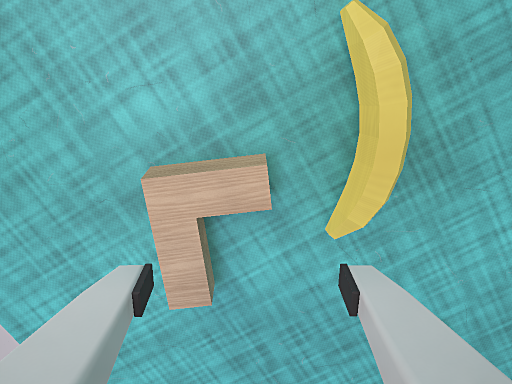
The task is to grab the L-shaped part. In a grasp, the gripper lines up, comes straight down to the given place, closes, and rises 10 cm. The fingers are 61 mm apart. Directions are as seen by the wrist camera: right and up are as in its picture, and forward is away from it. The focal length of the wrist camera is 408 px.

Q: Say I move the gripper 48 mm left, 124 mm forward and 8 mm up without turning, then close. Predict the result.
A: It's held firmly, and lifts cleanly.

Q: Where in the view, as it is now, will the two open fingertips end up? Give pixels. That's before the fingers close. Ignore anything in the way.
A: (126, 222) and (223, 222)

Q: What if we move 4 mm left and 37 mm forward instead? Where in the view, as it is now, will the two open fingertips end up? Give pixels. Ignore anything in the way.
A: (165, 256) and (310, 256)

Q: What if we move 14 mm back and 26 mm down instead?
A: (141, 371) and (348, 370)

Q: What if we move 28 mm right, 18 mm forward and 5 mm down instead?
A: (240, 279) and (403, 278)

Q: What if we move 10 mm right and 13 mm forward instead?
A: (191, 267) and (359, 267)
